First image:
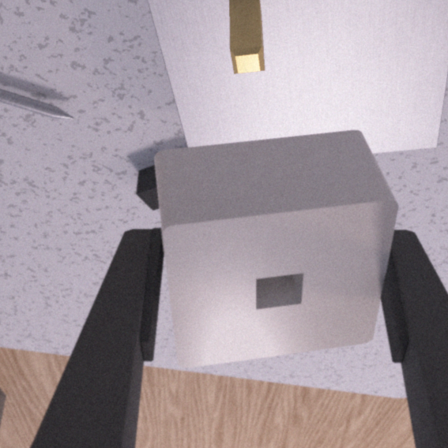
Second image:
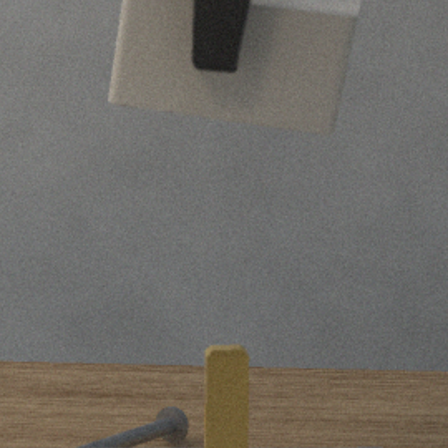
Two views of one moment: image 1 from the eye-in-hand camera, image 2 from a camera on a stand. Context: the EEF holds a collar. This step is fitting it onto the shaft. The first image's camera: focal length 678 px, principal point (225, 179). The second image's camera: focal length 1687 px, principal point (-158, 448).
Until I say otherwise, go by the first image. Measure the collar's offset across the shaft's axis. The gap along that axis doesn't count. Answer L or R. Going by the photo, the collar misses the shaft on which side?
R
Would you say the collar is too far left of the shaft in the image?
No
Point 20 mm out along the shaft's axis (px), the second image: (227, 227)
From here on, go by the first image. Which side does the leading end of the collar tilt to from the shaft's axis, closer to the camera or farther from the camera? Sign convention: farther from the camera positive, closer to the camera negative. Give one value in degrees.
10
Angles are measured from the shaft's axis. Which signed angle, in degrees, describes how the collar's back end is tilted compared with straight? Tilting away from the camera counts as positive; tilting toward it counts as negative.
-10°
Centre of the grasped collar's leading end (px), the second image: (228, 99)
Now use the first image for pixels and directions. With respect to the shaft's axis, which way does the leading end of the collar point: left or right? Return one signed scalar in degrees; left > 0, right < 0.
9
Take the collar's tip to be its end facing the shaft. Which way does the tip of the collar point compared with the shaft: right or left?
Left
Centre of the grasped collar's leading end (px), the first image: (259, 215)
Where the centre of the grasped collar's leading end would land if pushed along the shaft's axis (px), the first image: (252, 63)
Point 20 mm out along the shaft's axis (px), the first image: (250, 131)
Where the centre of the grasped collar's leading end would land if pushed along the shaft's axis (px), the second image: (226, 348)
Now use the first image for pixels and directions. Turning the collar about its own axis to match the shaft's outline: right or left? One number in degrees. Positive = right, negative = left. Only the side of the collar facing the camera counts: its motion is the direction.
-7
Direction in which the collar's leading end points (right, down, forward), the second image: [-0.08, 0.91, 0.40]
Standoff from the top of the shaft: 41 mm
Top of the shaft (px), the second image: (226, 347)
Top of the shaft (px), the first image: (247, 63)
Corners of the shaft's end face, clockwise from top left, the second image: (211, 344), (240, 344), (242, 349), (212, 349)
